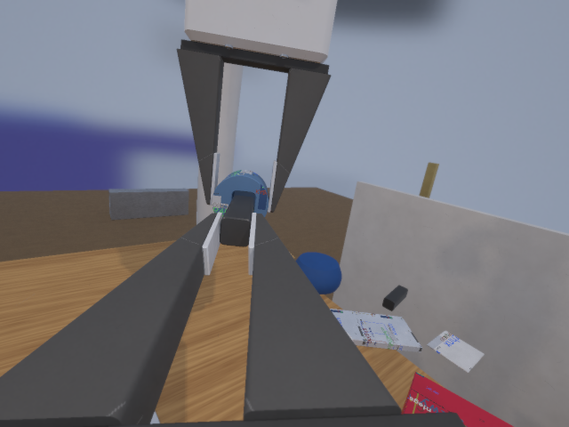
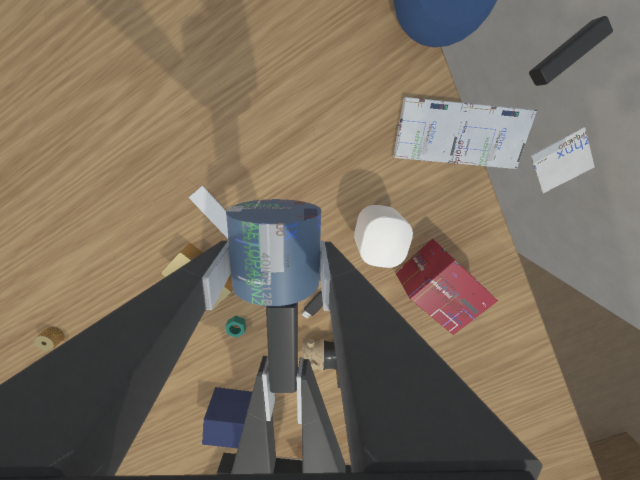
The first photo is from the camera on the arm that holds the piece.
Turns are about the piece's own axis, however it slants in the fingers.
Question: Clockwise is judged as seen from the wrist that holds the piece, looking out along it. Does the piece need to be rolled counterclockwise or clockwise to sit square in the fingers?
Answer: counterclockwise

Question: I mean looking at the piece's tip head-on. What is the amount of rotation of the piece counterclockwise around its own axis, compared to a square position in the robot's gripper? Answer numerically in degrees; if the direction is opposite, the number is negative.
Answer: 6.3
